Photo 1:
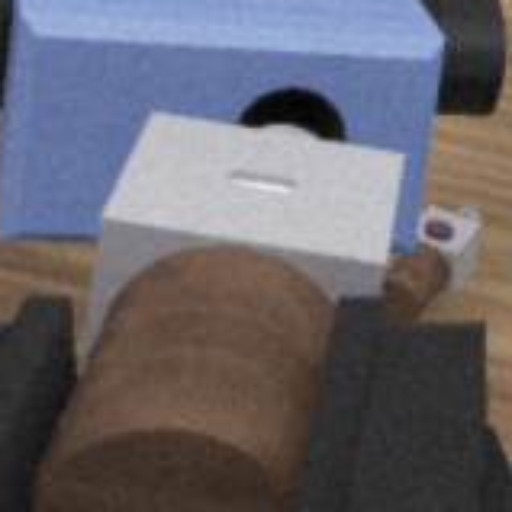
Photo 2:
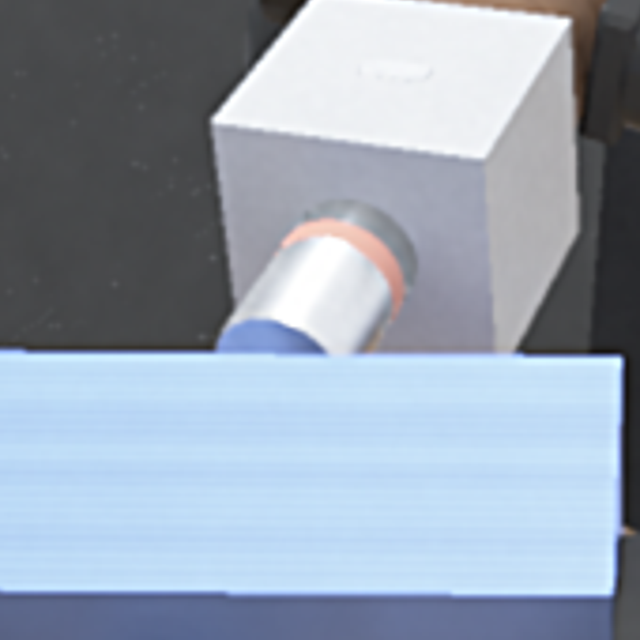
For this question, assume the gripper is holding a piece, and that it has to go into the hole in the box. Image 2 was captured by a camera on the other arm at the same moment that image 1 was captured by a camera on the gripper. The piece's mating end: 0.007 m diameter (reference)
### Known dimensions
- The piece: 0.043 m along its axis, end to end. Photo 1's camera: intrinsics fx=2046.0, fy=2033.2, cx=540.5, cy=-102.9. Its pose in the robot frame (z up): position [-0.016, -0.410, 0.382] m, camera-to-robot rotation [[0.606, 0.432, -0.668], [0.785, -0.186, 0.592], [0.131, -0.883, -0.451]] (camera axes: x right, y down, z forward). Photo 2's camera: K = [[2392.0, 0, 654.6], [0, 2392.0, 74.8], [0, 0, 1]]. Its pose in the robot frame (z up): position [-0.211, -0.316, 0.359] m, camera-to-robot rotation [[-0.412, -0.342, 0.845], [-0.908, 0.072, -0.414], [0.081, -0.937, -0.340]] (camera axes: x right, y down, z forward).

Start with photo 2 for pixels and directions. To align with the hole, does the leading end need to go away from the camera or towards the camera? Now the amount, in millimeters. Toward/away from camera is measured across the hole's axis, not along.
1 mm away

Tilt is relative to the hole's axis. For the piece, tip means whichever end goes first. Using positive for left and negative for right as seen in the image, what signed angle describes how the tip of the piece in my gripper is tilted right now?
15°

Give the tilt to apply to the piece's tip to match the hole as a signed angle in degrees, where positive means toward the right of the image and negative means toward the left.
+15°

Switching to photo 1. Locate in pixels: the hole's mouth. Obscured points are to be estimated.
(289, 140)

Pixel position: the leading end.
(282, 171)

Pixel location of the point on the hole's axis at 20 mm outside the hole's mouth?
(337, 262)

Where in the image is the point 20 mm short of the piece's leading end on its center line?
(240, 311)

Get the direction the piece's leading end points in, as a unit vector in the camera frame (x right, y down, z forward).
[0.00, -0.27, 0.96]

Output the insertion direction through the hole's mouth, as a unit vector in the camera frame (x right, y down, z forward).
[-0.26, -0.25, 0.93]

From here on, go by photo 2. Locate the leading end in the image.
(278, 372)

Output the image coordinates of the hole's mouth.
(230, 462)

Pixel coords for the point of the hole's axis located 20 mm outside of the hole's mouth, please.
(288, 212)

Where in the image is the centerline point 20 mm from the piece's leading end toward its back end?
(417, 162)

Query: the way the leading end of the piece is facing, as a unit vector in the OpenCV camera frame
[-0.26, 0.49, -0.83]

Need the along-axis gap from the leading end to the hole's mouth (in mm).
6

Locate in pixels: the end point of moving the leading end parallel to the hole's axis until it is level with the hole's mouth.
(259, 459)

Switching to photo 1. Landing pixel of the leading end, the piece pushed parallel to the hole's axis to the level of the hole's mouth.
(269, 136)

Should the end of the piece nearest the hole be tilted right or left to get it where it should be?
left

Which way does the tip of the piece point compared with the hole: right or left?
Right
